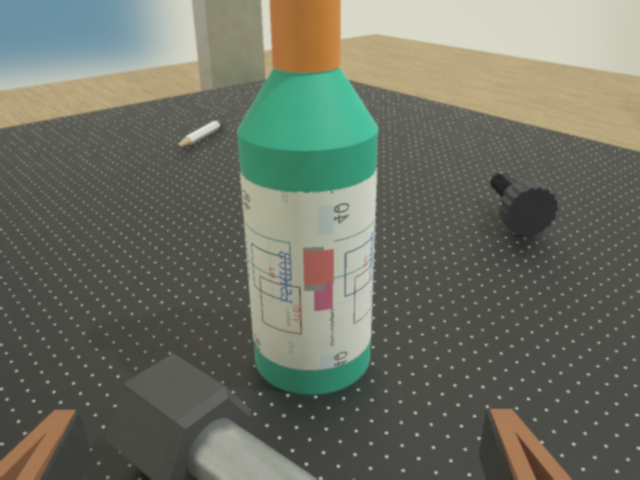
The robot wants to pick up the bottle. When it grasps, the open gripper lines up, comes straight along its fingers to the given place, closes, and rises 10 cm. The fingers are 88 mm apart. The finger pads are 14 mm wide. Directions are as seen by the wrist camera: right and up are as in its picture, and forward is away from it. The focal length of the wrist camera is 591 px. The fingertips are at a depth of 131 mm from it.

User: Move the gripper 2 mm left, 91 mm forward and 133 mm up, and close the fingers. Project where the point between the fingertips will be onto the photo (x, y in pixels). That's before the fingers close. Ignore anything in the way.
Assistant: [294, 1]

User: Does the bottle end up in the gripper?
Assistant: No.
